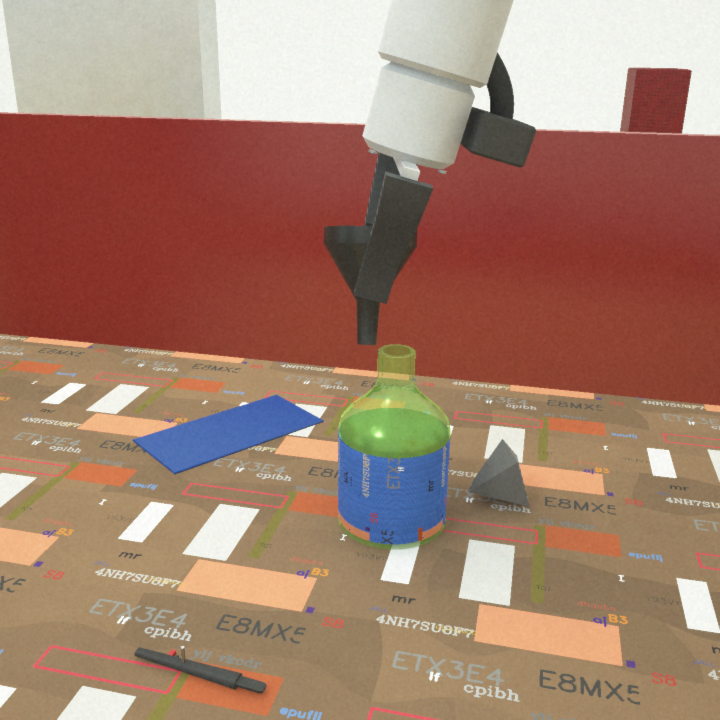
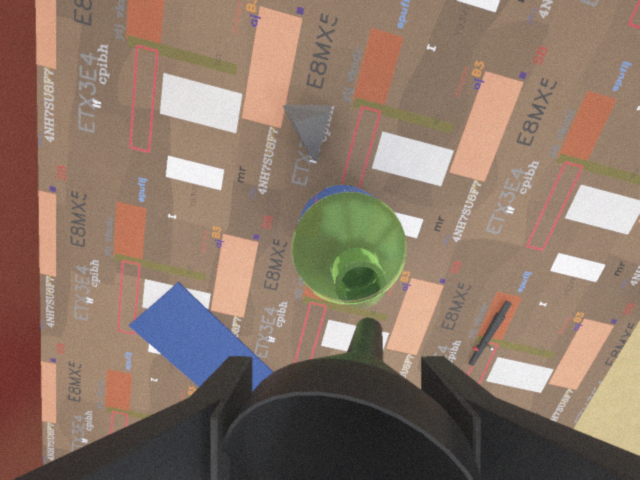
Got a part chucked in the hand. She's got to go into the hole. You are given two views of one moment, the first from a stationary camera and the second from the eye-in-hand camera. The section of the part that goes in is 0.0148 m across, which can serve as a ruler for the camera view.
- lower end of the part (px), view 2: (369, 329)
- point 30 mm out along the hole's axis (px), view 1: (398, 304)
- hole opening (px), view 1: (396, 350)
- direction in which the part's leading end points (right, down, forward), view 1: [-0.03, 0.99, 0.12]
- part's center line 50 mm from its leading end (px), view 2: (353, 424)
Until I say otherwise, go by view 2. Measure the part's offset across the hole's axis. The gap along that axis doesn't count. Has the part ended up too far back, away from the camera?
Yes
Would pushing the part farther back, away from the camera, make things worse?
Yes
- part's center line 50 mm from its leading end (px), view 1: (369, 263)
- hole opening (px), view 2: (360, 285)
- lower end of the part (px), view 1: (366, 344)
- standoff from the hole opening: 6 mm
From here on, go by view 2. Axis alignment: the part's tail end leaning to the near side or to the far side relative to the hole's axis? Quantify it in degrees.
near side, 6°
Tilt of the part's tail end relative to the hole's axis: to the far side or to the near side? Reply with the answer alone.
near side
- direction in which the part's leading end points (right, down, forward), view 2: [0.25, -0.23, 0.94]
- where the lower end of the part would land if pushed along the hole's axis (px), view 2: (367, 322)
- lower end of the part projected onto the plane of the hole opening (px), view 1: (366, 352)
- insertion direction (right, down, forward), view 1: [-0.01, 0.93, 0.36]
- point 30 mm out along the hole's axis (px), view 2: (373, 321)
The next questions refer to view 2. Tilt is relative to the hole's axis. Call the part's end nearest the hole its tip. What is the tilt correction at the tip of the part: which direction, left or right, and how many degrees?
Left, 13°
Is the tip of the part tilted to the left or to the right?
The tip is tilted to the right.
